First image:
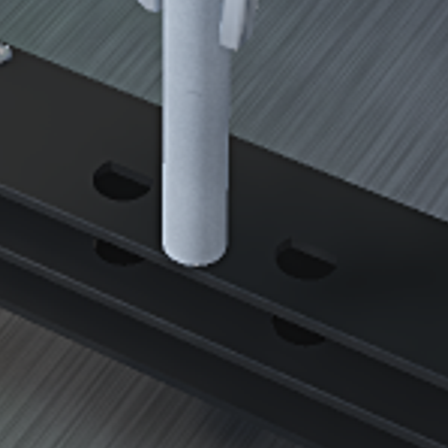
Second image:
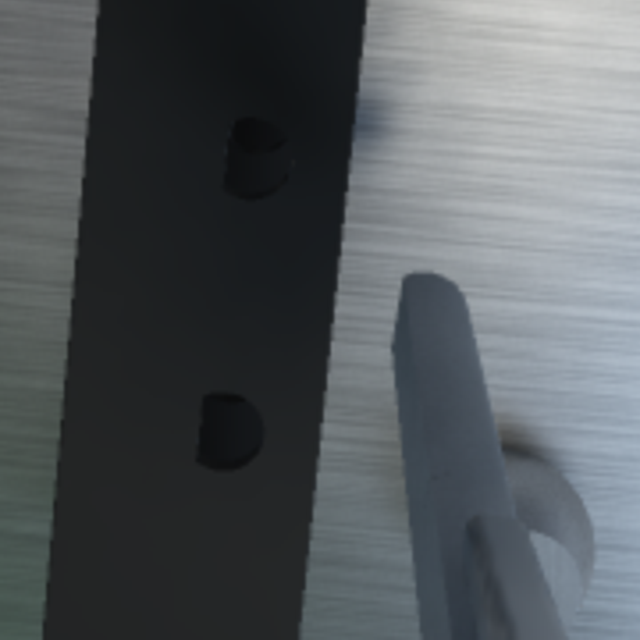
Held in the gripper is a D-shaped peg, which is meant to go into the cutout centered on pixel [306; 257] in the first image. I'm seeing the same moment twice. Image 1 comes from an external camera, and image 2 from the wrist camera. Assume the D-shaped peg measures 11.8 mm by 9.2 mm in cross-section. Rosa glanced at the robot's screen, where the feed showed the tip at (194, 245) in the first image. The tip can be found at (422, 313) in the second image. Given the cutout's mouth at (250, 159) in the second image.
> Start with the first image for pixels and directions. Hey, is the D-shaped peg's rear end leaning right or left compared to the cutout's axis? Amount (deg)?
0°
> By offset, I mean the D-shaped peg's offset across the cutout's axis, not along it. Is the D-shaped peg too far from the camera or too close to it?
Too close to the camera, by 17 mm.
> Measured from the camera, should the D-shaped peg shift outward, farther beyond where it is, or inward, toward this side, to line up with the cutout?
Outward
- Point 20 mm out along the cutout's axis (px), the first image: (309, 179)
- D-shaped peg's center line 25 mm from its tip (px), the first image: (195, 142)
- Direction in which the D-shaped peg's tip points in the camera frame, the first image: [0.05, 0.85, 0.52]
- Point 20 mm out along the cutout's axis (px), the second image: (241, 219)
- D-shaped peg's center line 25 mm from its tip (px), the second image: (440, 428)
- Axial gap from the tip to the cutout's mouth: 17 mm
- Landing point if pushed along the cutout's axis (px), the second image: (413, 252)
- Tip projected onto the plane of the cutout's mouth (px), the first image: (193, 313)
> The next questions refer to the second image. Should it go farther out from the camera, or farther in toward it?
Farther in toward the camera, 14 mm.
